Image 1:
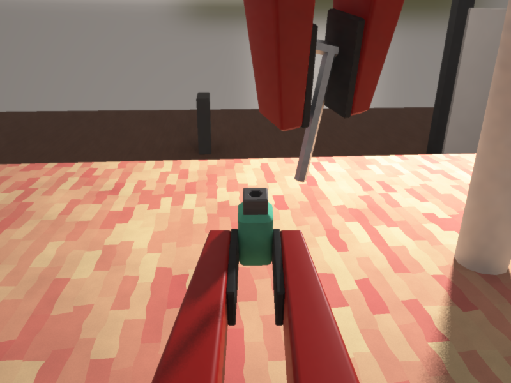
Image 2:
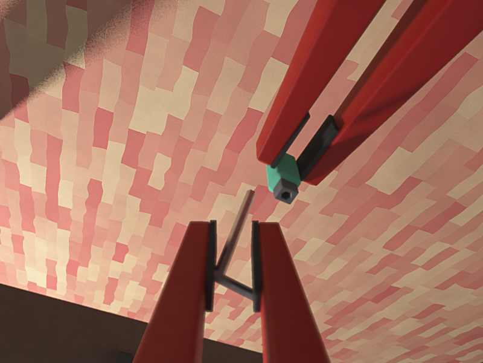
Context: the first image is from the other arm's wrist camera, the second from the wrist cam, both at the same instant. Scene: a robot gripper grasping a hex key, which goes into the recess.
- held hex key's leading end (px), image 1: (299,180)
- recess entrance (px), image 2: (286,195)
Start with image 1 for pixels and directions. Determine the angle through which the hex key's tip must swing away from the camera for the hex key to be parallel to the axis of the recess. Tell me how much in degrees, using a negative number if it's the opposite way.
+17
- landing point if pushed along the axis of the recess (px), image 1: (299,187)
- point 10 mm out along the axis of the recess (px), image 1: (255,161)
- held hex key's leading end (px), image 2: (251,192)
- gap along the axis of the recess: 2.2 mm
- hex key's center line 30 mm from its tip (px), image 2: (222,265)
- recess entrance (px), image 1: (255,193)
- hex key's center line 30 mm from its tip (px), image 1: (326,66)
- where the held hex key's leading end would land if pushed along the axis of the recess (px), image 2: (251,188)
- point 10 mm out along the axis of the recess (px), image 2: (289,213)
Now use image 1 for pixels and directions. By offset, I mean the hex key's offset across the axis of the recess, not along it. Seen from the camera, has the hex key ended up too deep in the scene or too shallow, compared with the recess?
Too deep
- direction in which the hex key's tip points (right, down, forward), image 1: [-0.18, 0.93, 0.32]
